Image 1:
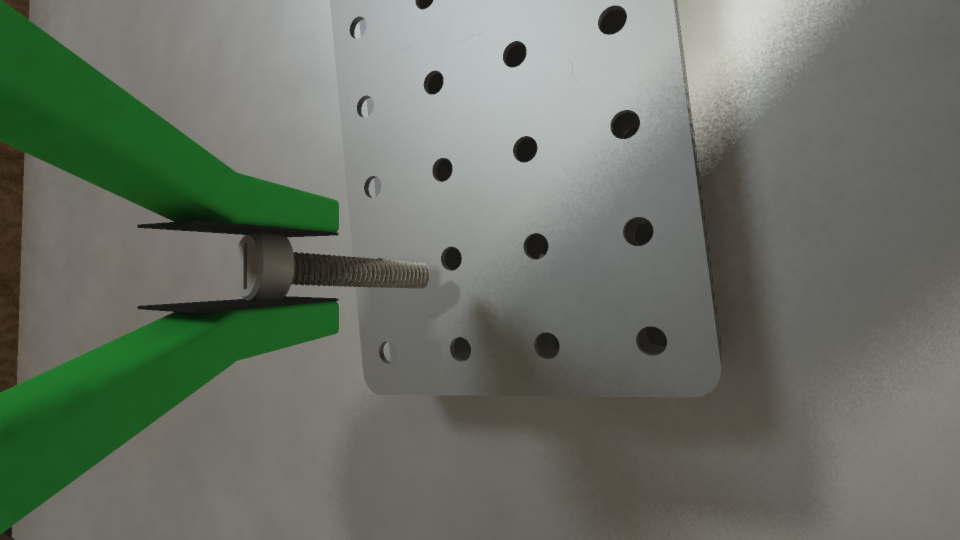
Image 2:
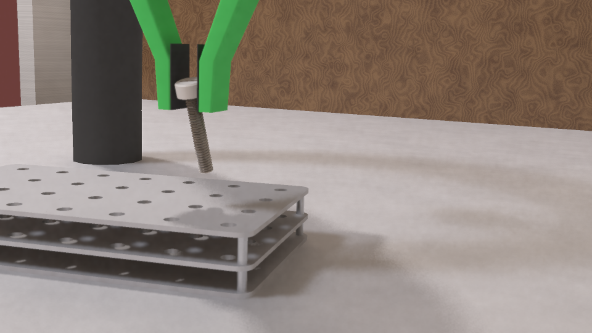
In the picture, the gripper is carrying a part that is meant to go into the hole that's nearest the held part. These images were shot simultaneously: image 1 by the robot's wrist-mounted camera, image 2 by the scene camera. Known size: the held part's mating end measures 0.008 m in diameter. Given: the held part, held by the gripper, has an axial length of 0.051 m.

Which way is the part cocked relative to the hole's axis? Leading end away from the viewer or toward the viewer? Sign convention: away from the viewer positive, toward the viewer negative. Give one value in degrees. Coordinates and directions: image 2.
12

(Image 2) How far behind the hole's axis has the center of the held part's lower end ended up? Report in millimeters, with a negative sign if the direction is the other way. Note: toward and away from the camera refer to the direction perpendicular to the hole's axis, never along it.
-1

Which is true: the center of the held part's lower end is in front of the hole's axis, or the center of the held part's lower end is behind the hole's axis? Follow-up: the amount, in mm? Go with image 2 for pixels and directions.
in front, 1 mm

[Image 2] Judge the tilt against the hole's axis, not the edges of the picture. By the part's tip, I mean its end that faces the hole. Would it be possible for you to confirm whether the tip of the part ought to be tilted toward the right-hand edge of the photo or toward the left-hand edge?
It ought to be tilted toward the left-hand edge.

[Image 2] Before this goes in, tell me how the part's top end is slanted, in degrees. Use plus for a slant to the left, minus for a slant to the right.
+10°
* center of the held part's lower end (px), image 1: [422, 275]
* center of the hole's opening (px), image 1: [451, 258]
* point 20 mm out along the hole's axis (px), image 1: [416, 257]
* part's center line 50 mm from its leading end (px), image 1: [248, 265]
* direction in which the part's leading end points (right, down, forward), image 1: [0.68, 0.06, 0.73]
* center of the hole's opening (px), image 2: [195, 206]
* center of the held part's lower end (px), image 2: [206, 170]
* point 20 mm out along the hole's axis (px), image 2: [195, 170]
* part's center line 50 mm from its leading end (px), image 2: [189, 82]
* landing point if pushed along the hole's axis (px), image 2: [206, 206]
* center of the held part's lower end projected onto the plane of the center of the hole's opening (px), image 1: [456, 274]
